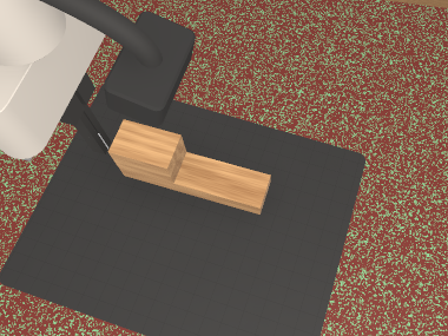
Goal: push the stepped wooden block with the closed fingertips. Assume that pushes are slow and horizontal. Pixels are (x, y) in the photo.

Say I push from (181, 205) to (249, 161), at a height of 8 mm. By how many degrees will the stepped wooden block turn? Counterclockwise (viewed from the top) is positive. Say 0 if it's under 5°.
33

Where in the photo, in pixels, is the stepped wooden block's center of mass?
(176, 165)

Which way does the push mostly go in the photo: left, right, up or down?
right
